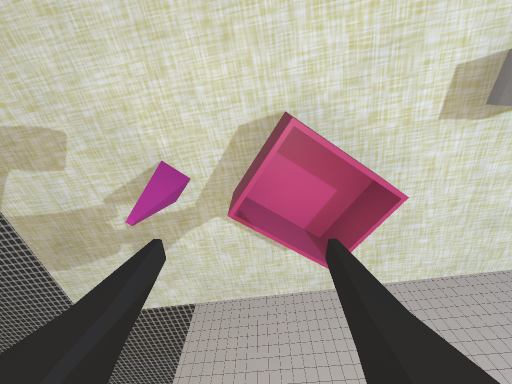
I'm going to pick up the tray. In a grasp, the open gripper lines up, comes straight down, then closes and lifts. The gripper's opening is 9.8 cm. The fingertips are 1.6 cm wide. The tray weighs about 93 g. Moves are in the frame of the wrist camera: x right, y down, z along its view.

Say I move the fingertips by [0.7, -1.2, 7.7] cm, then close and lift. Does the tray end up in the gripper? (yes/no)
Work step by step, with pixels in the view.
Open fingertips: [205, 214] and [307, 214]
Their height above the table: 2.6 cm
Way in: clear.
The fingers overlap it by 2.1 cm from their tips.
Width at the pads: 3.5 cm
Once gripped, the pads press on it head-on.
Weight: about 93 g
Center of mass: [308, 191], 5.7 cm horizontally from the middle of where it's gripped
The pads can hold that.
Answer: yes
